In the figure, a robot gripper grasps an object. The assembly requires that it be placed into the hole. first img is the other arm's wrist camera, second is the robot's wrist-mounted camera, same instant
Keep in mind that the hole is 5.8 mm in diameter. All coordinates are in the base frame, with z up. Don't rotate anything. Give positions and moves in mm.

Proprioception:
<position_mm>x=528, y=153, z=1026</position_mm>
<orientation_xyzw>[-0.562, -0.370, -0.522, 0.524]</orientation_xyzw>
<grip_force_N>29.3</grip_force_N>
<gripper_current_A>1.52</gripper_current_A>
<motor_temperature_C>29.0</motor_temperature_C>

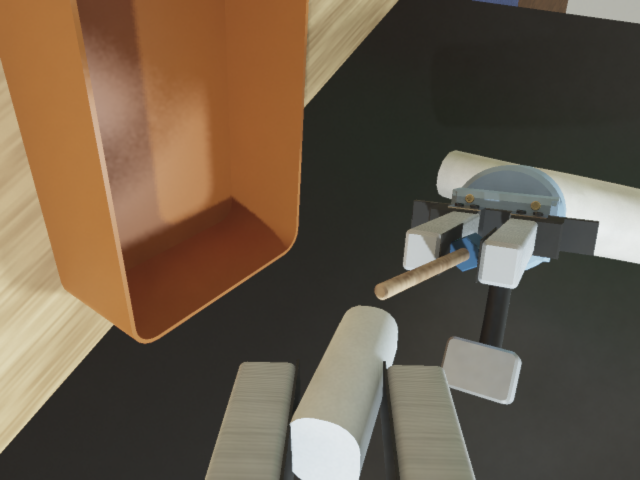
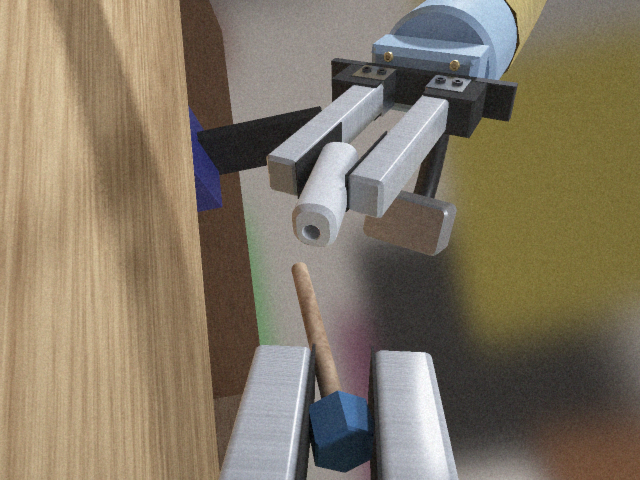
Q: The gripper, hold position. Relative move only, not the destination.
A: x=0, y=0, z=0
